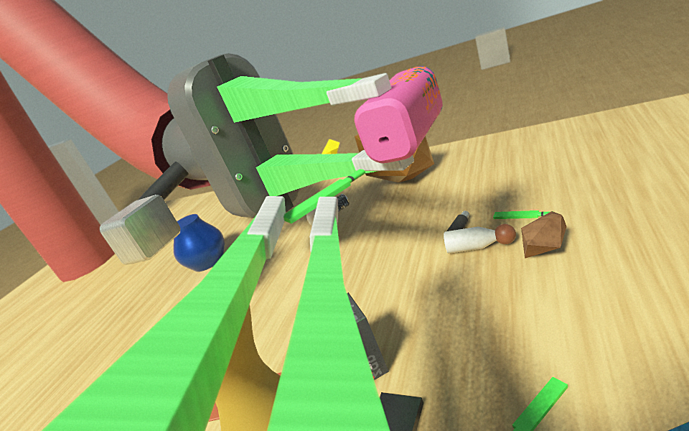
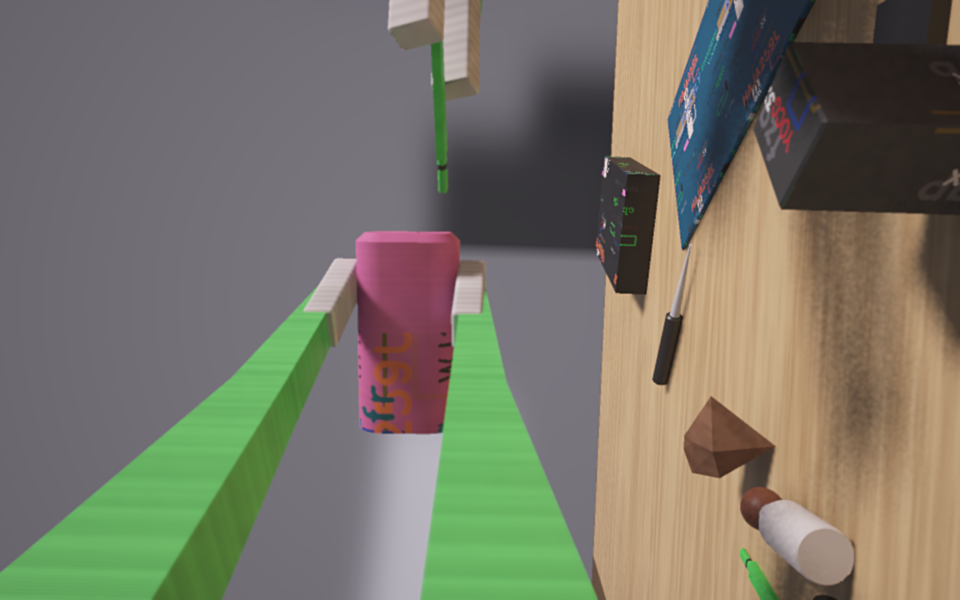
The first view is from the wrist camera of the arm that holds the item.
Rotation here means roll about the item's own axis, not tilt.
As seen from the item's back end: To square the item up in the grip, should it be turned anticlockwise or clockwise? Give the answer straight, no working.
Clockwise
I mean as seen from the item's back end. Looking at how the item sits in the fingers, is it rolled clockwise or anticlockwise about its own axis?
Anticlockwise
